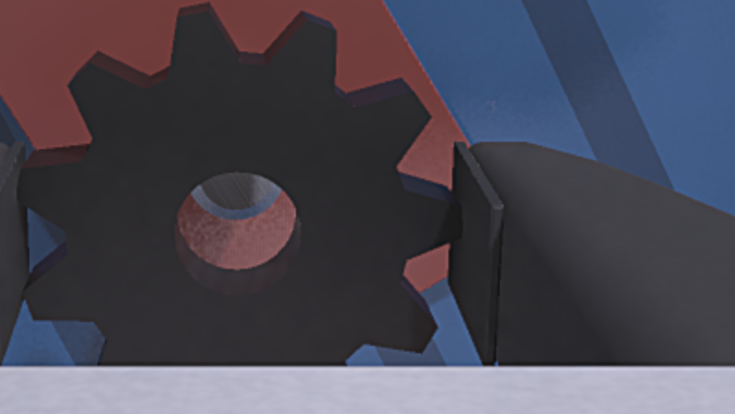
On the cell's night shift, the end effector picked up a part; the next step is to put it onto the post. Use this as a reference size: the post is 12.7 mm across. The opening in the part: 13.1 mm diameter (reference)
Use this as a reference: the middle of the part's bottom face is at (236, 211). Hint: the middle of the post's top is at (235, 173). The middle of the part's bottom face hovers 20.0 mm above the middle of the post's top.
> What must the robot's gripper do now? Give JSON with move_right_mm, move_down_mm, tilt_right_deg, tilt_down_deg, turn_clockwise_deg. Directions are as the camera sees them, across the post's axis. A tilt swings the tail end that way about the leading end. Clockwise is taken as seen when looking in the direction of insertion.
{"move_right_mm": 0.2, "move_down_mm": 0.1, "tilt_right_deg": 0, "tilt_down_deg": 0, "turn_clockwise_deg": 0}
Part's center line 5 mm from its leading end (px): (237, 222)
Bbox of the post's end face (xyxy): [198, 137, 272, 209]
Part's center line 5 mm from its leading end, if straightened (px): (237, 222)
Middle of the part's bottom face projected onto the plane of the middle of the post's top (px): (234, 173)
